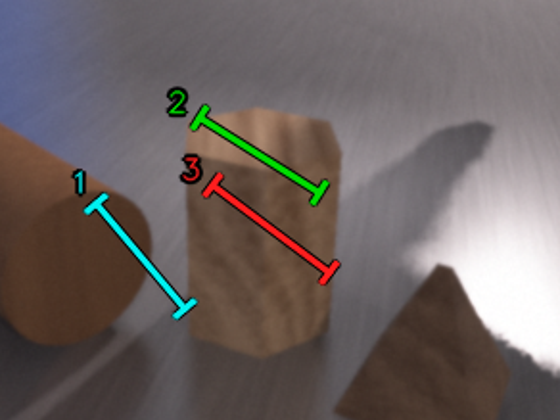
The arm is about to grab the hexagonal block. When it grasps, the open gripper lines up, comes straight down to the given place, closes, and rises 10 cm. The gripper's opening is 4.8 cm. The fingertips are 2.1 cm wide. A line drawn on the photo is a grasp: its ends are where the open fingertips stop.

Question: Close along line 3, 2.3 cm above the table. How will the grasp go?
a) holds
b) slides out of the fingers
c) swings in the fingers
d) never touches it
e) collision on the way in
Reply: a
